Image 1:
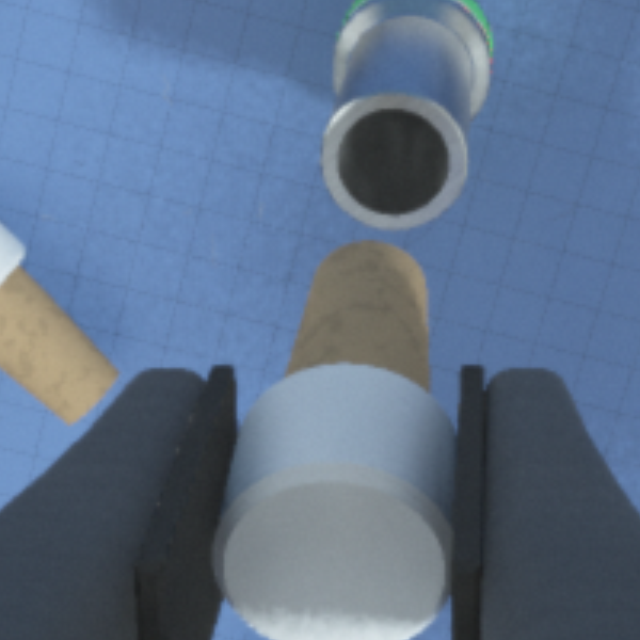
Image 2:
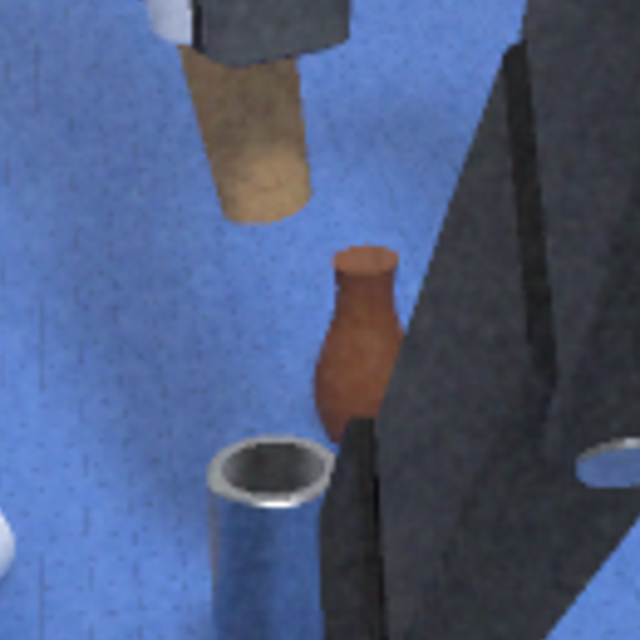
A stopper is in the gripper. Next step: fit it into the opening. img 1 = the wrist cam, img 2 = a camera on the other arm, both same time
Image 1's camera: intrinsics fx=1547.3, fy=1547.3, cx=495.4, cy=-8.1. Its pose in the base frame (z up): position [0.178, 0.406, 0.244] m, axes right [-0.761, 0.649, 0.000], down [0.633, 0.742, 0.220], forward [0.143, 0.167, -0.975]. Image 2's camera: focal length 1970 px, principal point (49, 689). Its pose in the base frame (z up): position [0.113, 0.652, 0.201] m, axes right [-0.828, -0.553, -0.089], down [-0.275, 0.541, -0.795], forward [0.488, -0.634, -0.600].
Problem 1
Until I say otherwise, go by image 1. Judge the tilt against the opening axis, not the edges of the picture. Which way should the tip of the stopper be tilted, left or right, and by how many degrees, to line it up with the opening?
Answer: Right, 2 degrees
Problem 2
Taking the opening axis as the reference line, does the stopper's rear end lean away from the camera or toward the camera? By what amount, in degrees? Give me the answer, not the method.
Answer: away, 9°
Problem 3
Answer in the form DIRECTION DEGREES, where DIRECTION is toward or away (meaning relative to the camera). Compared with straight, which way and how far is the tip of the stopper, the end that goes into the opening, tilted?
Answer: toward 9
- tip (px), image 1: (369, 289)
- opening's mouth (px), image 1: (393, 162)
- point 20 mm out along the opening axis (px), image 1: (381, 220)
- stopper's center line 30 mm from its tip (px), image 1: (344, 490)
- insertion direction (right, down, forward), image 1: [0.00, -0.22, 0.98]
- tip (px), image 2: (266, 201)
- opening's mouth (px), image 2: (273, 468)
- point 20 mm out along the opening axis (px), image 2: (270, 337)
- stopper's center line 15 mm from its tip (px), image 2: (245, 90)
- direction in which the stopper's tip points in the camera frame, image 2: [0.24, 0.74, 0.62]
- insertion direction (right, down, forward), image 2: [0.09, 0.79, 0.60]
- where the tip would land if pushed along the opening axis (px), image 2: (273, 468)
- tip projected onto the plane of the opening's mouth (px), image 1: (394, 162)
